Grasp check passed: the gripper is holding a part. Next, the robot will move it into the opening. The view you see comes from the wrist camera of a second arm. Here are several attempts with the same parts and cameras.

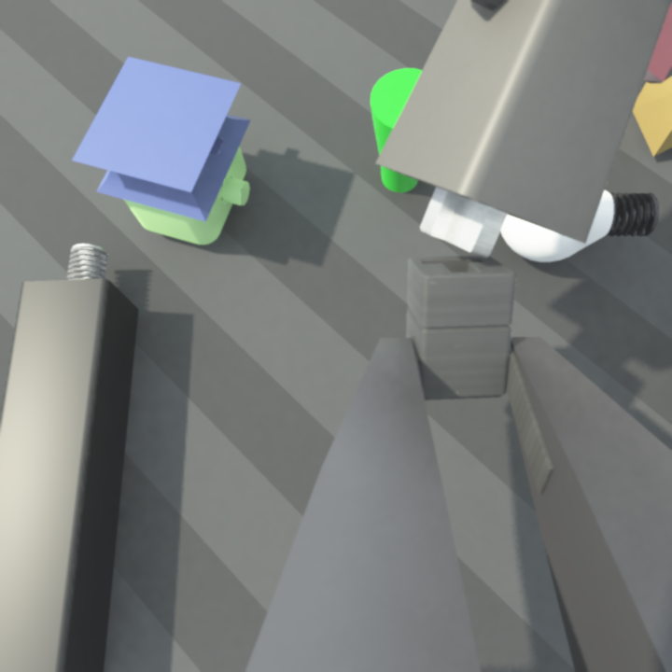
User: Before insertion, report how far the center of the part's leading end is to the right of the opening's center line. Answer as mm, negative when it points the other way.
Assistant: 0
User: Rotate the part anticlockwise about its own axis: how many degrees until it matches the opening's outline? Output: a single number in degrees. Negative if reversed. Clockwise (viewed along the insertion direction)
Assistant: -25
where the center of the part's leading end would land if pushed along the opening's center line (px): [458, 264]

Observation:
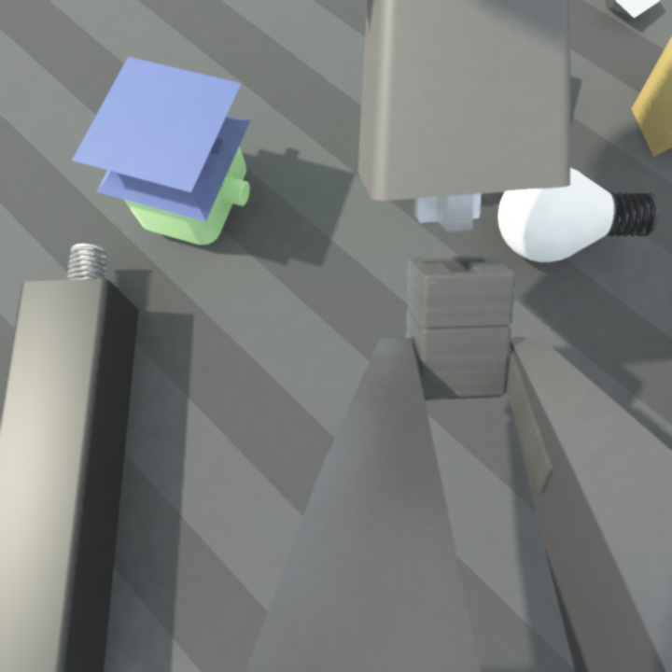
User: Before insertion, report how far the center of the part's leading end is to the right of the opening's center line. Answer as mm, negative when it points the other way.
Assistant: -2
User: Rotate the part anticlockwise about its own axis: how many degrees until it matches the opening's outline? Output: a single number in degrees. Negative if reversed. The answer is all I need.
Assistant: 0
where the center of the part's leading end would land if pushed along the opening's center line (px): [449, 265]

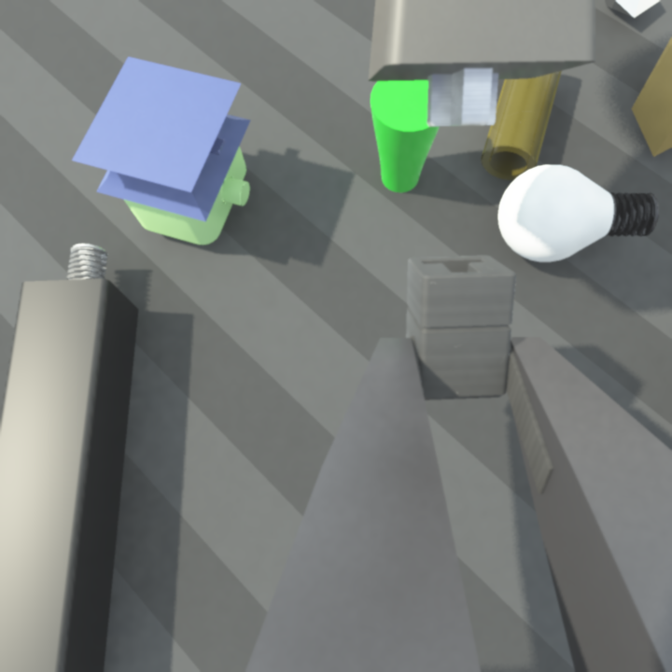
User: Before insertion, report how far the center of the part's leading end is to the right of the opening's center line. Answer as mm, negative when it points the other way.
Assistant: 0
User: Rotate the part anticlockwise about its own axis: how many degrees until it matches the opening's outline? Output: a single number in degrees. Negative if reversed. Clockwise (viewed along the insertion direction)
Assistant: 0
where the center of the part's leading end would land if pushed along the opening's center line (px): [458, 264]

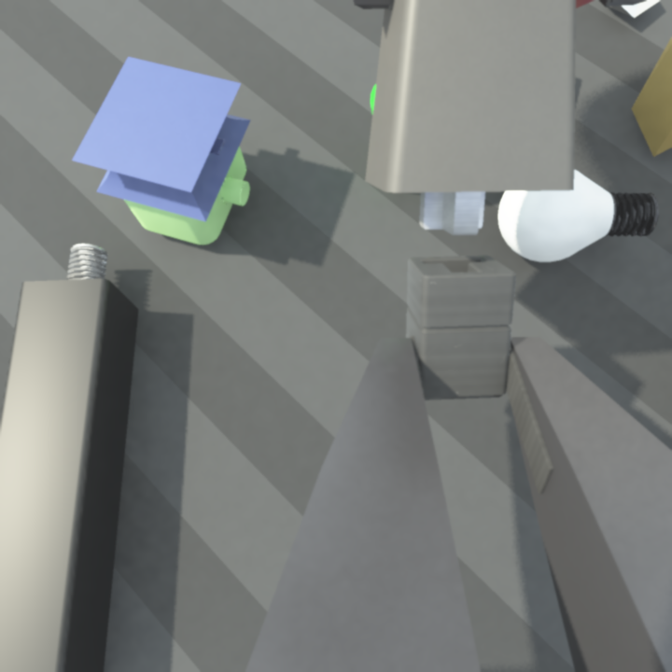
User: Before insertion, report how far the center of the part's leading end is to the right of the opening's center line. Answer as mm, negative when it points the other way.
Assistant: -1
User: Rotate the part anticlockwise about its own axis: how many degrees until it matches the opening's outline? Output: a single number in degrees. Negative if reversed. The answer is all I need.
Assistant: -2
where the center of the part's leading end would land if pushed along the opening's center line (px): [454, 261]

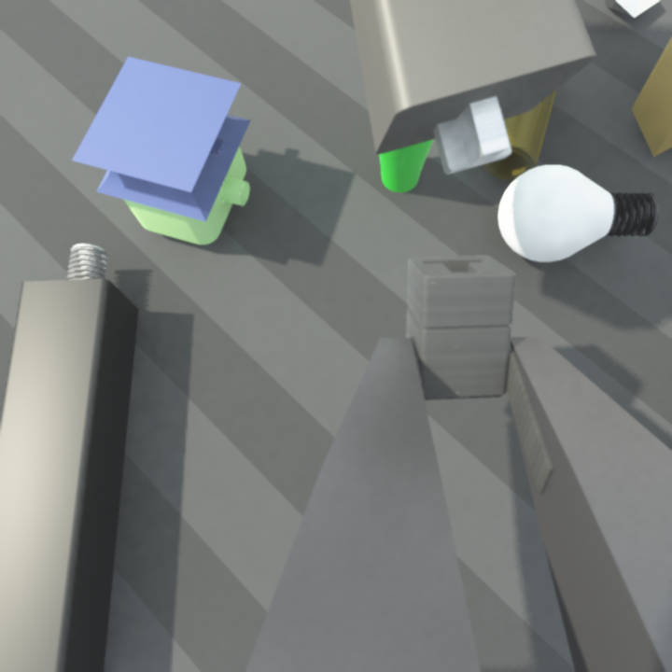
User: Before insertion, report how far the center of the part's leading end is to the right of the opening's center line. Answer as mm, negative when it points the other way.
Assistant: 4
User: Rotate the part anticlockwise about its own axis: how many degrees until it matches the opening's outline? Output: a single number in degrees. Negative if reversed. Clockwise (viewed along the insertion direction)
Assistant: -3
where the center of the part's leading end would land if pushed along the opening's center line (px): [478, 267]

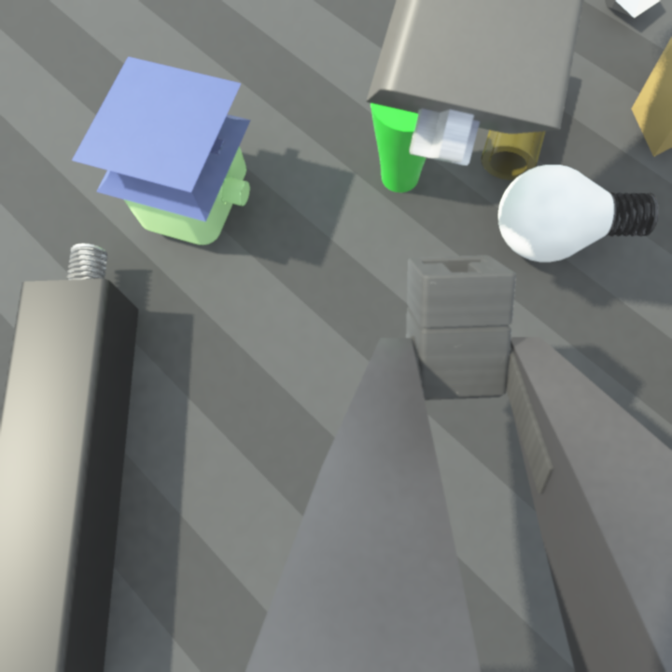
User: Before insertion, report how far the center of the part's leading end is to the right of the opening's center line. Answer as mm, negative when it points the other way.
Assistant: -4
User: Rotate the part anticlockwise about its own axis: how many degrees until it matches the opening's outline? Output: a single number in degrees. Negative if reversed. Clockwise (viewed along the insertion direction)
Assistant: 0
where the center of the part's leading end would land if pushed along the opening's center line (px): [439, 255]

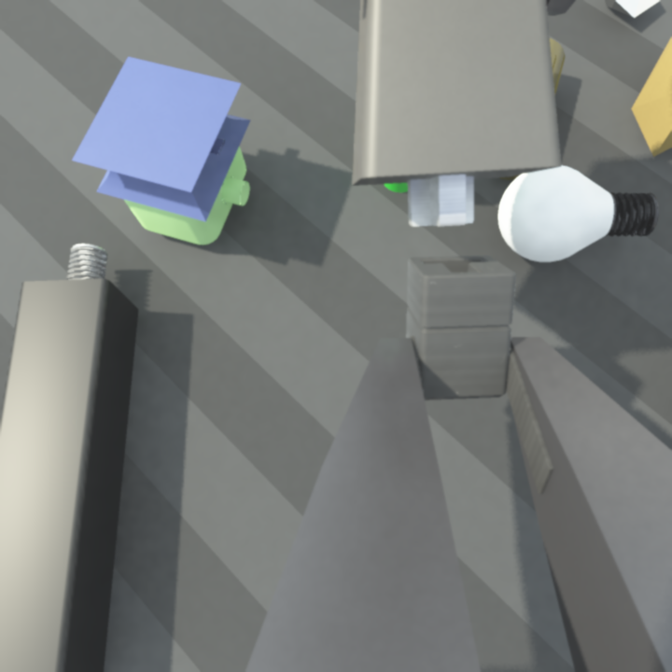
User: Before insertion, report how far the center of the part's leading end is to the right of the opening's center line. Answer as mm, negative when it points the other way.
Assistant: -3
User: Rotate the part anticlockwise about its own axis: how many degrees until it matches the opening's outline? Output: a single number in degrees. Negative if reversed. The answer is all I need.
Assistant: 1
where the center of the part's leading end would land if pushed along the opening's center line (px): [443, 266]

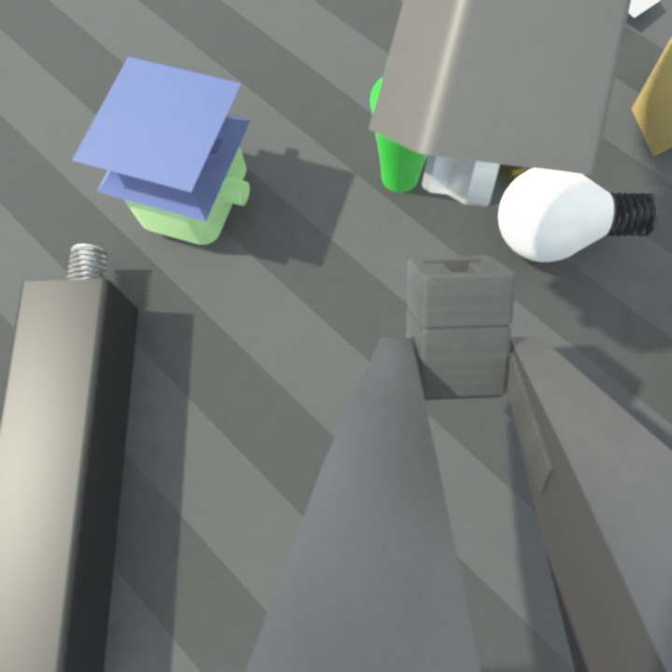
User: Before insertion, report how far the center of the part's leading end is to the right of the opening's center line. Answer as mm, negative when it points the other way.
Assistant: 0
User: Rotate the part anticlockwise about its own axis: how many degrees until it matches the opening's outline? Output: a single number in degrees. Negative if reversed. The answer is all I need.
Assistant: -12
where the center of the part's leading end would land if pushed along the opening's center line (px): [458, 264]
